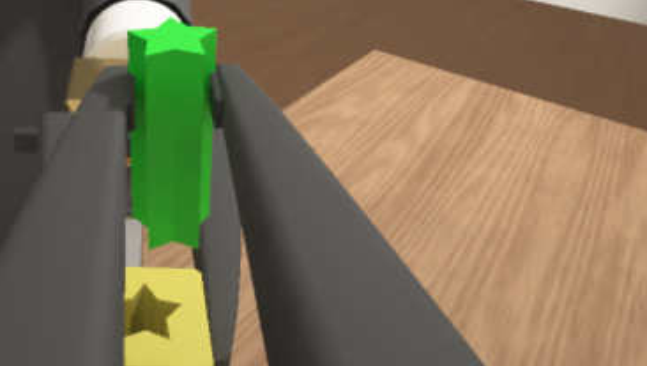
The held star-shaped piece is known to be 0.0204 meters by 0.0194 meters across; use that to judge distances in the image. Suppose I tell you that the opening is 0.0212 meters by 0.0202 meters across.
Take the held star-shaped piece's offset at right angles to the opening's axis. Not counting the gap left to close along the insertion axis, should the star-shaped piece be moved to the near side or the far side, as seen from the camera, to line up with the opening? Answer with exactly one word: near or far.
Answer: near
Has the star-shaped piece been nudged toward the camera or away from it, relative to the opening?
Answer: Away from it
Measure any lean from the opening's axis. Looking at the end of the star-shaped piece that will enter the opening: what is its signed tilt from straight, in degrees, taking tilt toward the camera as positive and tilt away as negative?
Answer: -5°
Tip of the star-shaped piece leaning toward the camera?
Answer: No
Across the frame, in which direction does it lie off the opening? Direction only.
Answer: right
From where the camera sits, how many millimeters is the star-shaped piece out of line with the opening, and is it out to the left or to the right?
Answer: 5.1 mm, to the right
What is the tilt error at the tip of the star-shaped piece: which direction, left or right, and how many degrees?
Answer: Right, 4°
